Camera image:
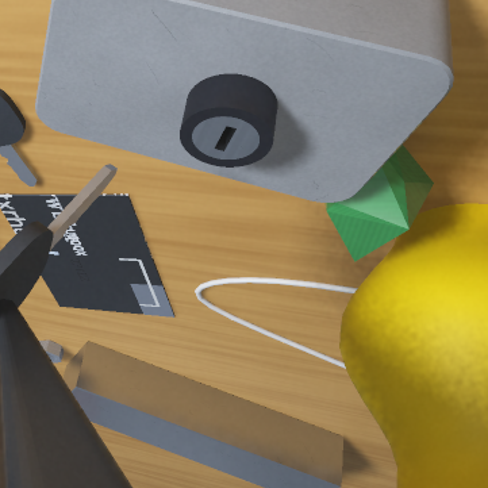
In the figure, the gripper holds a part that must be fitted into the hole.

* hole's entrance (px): (225, 138)
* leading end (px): (112, 169)
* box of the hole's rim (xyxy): [214, 125, 236, 151]
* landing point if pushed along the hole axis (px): (127, 114)
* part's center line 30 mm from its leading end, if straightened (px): (77, 296)
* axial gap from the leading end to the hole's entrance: 15.2 mm

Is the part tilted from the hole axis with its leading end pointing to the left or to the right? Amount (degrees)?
right, 22°

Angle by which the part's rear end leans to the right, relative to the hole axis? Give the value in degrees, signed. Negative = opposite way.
-22
